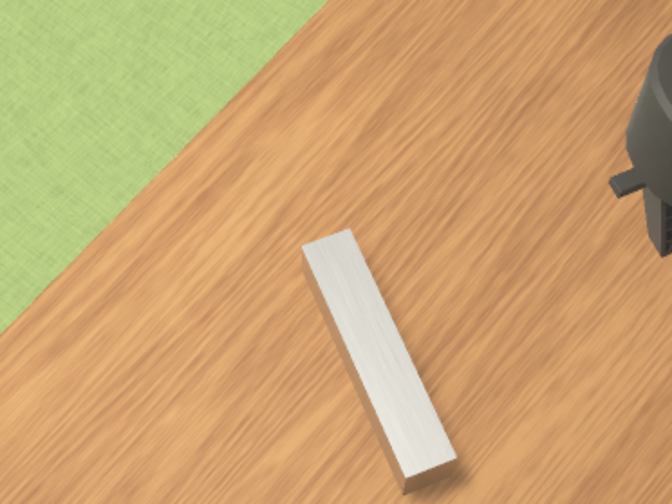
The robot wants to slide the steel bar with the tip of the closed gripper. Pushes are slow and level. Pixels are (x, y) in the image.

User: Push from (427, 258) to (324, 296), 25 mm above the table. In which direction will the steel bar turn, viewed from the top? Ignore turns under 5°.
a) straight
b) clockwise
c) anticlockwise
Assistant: c

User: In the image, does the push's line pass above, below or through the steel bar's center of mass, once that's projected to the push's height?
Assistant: Above it

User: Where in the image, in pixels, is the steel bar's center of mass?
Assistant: (375, 359)

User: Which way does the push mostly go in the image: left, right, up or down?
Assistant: left
